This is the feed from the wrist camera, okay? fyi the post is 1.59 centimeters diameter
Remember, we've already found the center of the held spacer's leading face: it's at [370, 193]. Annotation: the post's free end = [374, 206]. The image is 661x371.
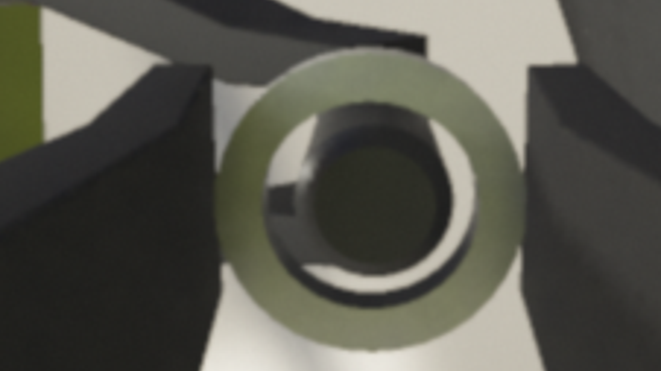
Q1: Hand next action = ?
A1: It's lined up and straight, so slide it straight on.
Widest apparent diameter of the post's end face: 122 px
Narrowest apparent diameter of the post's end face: 116 px
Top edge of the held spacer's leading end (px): [369, 47]
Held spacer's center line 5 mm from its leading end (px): [370, 205]
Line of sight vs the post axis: 13 deg
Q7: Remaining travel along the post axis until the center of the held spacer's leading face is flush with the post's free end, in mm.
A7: Can't tell exactly from nearly end-on: about 0 to 2 mm. A side view would settle it.
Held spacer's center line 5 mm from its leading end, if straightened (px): [370, 205]
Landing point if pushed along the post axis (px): [370, 193]
